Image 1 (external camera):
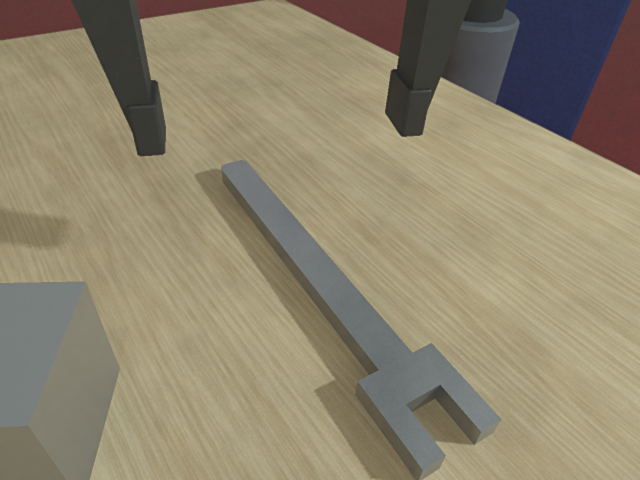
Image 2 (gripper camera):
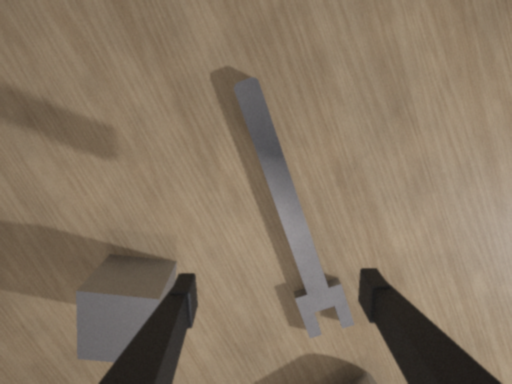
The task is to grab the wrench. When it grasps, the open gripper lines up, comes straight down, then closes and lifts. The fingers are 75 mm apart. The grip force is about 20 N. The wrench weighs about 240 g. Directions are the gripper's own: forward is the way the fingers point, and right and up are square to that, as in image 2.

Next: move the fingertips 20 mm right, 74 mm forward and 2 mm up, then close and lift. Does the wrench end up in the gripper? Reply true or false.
true

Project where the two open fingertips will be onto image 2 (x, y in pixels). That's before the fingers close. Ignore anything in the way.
(243, 226) and (353, 223)

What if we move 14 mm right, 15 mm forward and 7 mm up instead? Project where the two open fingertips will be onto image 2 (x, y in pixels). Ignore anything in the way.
(227, 260) and (377, 256)

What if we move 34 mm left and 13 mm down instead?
(126, 315) and (284, 310)

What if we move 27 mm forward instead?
(204, 262) and (343, 258)

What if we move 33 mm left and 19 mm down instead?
(131, 327) and (287, 323)
